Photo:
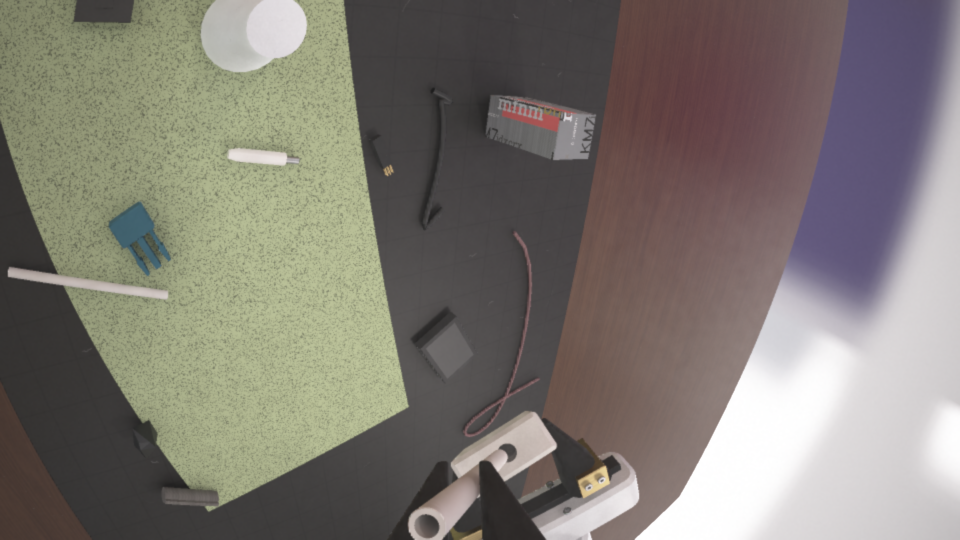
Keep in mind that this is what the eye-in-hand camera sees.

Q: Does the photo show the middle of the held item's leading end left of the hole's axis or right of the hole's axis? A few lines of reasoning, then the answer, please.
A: Tip at x=499, y=457, hole at x=507, y=452
Gap along the axis ≈ 14.8 mm
Pushed straight in, it lands at x=499, y=453
Its miss has a component of 7.5 px left
Scale that way ≈ 2.38 px/mm
Offset = 7.5 / 2.38 = 3.2 mm
=> left
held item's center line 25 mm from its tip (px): x=492, y=464
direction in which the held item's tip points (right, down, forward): [0.13, 0.28, 0.95]
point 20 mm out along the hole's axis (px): x=507, y=457
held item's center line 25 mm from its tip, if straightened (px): x=498, y=464
